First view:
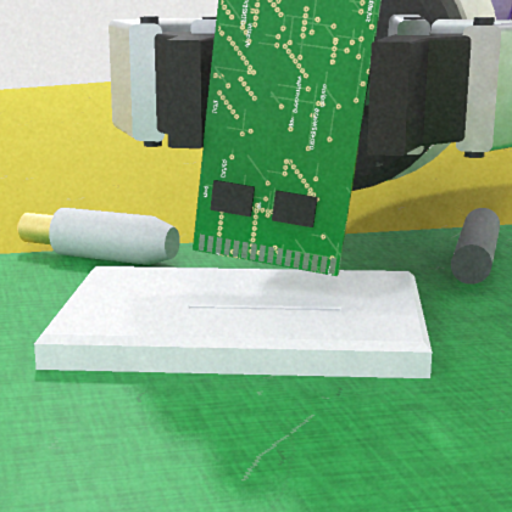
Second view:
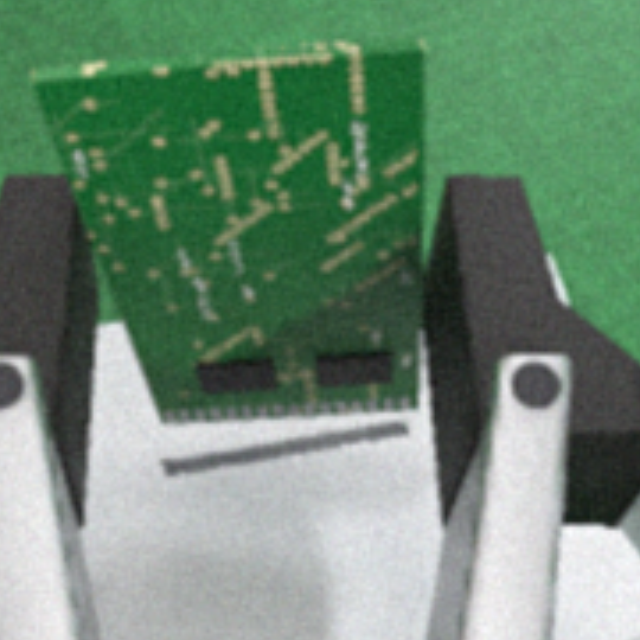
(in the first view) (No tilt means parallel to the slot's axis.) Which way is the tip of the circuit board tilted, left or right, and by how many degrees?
Left, 7 degrees
